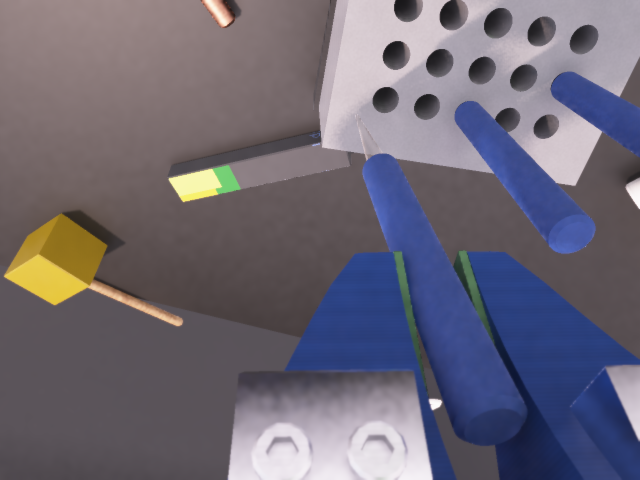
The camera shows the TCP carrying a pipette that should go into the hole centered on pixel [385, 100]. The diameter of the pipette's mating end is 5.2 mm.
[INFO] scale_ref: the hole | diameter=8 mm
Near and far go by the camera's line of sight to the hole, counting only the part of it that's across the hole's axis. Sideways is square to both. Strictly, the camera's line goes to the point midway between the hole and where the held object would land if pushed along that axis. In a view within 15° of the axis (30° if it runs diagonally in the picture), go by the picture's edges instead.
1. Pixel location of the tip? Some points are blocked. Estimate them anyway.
(356, 115)
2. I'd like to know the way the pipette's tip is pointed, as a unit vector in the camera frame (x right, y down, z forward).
[-0.08, -0.54, 0.84]
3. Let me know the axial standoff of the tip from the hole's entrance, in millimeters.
2 mm
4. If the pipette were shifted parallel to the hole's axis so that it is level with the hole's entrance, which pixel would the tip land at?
(356, 113)
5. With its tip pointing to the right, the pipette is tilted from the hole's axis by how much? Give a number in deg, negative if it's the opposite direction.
-3
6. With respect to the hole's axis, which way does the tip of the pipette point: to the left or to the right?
left
